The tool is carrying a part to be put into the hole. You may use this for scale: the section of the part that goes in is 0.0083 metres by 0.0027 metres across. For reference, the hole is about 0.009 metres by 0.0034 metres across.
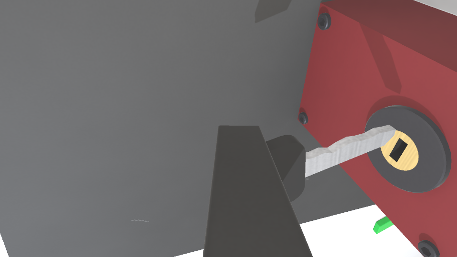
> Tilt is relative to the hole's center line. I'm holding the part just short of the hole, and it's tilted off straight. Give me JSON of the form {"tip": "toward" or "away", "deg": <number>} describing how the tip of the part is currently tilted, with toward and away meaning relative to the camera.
{"tip": "toward", "deg": 7}

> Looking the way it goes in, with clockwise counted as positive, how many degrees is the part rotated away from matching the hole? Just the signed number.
-6

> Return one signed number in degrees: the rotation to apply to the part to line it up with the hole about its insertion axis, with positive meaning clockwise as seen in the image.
6

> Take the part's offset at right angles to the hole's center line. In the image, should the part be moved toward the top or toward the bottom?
Bottom

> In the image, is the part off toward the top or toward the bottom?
Top

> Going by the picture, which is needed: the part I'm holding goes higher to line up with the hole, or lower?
lower

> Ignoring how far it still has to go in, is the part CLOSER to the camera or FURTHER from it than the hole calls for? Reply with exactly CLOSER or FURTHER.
CLOSER

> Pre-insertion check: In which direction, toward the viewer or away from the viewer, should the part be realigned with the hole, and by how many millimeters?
Away from the viewer, 6.8 mm
